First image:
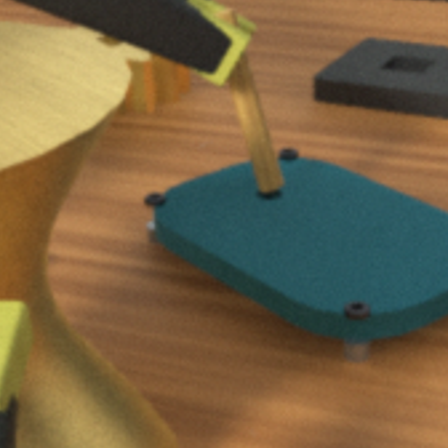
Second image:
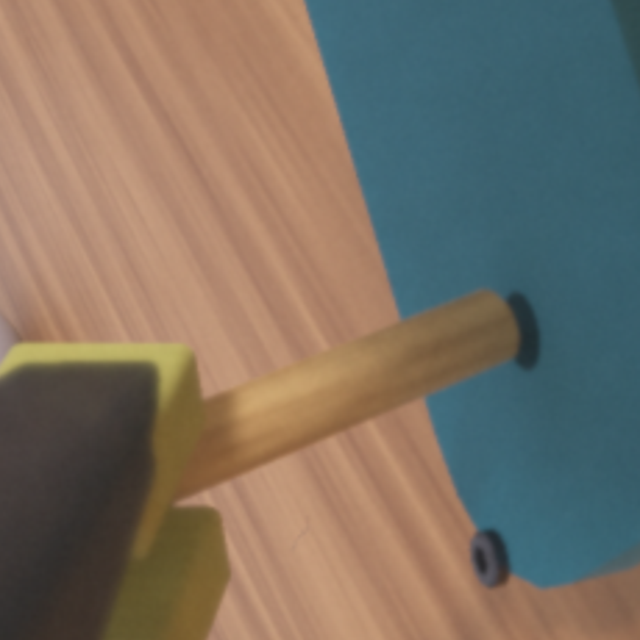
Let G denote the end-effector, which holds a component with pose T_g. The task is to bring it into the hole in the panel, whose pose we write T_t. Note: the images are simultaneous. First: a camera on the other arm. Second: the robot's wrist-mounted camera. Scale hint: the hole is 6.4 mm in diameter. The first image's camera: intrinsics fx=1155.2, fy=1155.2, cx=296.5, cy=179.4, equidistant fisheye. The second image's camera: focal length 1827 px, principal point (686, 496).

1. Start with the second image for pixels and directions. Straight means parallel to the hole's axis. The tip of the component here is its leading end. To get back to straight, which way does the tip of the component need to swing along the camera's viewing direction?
Toward the camera
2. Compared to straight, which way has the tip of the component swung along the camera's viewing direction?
Away from the camera
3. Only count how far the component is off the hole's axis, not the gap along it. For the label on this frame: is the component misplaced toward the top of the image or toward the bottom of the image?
Top
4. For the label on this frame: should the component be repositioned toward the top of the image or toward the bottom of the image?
Bottom
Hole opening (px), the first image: (269, 194)
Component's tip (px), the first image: (271, 186)
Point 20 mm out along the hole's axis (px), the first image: (266, 113)
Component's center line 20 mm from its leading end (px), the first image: (248, 106)
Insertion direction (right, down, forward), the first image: [0.02, 0.92, 0.40]
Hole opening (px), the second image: (521, 331)
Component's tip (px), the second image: (493, 325)
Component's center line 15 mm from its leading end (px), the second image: (337, 389)
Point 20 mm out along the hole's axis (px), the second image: (279, 372)
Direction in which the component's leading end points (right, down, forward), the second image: [0.70, -0.37, 0.61]
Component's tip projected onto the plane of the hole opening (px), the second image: (517, 321)
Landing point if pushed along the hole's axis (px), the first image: (272, 195)
